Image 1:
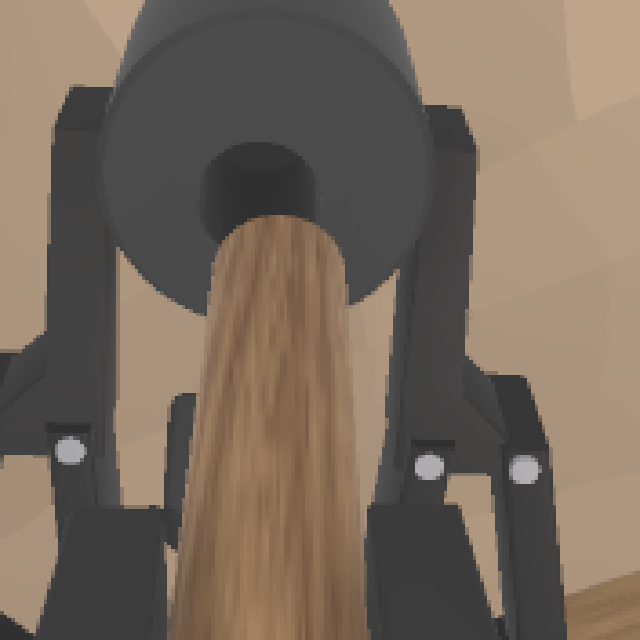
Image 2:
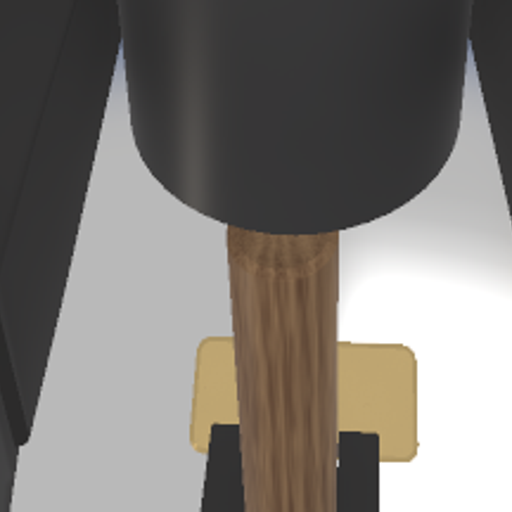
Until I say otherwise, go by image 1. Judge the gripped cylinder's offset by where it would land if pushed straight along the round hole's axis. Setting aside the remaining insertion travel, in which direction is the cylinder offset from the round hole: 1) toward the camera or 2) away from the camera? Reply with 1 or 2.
2
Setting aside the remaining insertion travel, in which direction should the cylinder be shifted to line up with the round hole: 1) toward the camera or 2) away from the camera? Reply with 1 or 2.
1
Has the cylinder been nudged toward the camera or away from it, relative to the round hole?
Away from it
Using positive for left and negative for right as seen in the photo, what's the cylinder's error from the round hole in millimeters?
-2.7 mm
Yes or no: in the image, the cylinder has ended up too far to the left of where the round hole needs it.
No
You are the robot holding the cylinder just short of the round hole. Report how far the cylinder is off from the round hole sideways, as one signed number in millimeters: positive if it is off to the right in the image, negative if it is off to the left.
+2.7 mm
